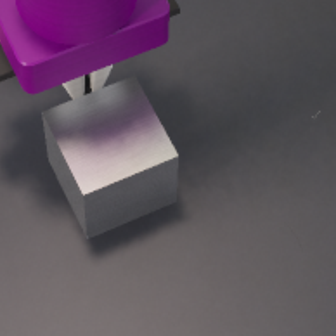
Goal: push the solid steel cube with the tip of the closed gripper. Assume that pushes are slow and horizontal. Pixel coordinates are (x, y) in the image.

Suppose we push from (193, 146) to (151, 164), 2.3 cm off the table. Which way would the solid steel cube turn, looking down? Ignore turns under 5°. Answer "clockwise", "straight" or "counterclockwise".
clockwise
